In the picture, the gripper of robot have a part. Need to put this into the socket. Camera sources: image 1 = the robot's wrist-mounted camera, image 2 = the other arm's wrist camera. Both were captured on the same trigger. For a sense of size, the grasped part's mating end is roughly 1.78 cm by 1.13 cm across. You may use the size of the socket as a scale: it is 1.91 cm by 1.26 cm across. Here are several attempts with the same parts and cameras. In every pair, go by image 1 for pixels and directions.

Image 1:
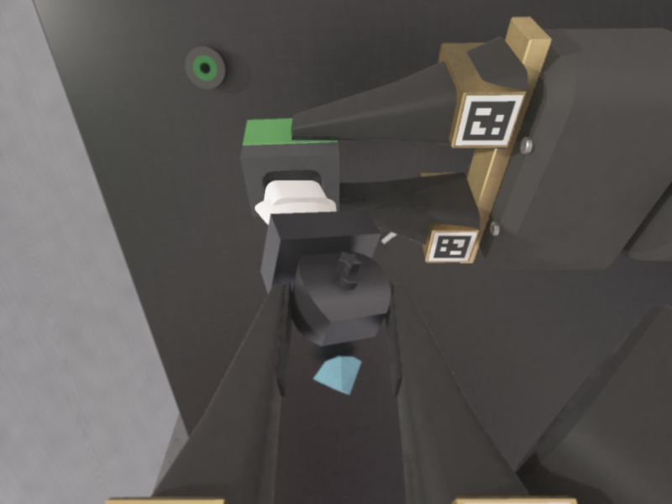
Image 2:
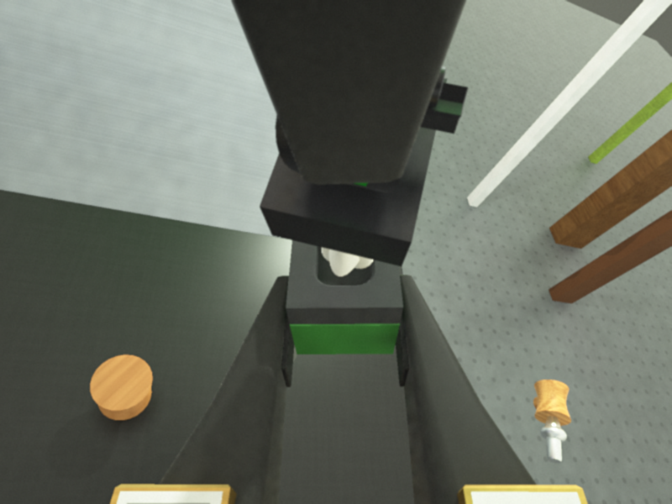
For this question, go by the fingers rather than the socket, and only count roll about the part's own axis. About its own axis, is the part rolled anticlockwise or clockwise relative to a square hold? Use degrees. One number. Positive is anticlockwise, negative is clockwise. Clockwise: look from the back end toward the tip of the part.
-15.0
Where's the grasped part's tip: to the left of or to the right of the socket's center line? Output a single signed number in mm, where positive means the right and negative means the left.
-0.5
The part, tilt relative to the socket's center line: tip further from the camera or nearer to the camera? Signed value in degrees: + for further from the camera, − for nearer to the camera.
1.9
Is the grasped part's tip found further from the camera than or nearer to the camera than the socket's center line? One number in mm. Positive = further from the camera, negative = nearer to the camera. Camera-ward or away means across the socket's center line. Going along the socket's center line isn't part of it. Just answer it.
-2.3
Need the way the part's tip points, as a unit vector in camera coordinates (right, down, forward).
[-0.35, -0.68, 0.64]

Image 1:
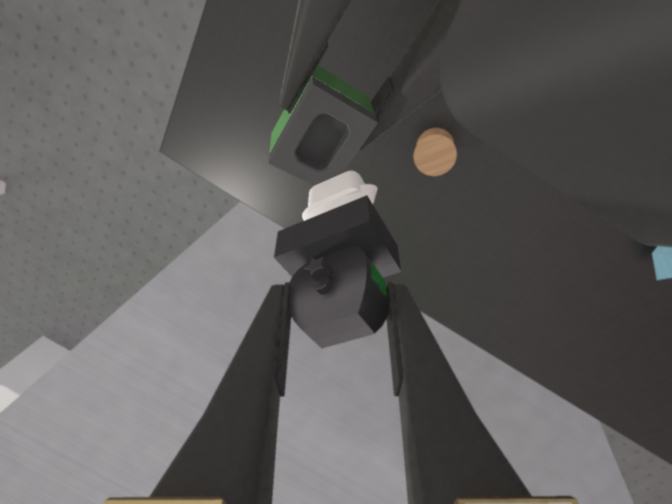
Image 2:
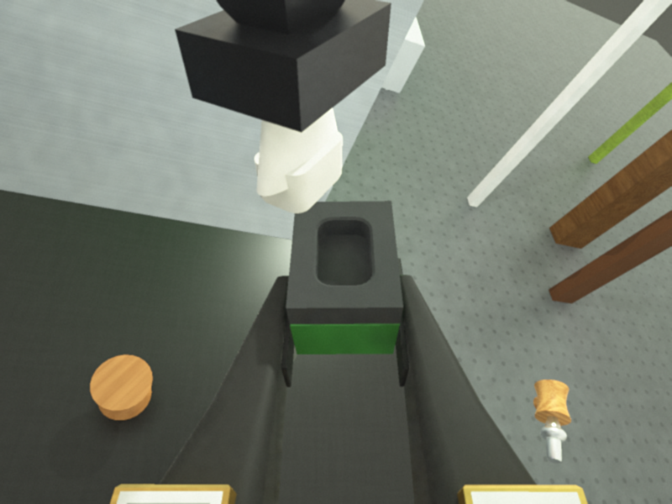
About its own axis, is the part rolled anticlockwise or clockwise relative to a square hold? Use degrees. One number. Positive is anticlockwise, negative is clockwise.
27.5
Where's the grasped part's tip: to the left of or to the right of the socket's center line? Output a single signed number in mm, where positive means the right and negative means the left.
3.5
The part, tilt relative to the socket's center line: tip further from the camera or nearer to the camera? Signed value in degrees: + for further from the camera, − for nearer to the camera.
-4.1
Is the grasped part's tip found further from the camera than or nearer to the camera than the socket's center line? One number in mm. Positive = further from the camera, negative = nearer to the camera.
9.5
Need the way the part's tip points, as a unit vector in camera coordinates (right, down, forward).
[0.00, -0.72, 0.69]
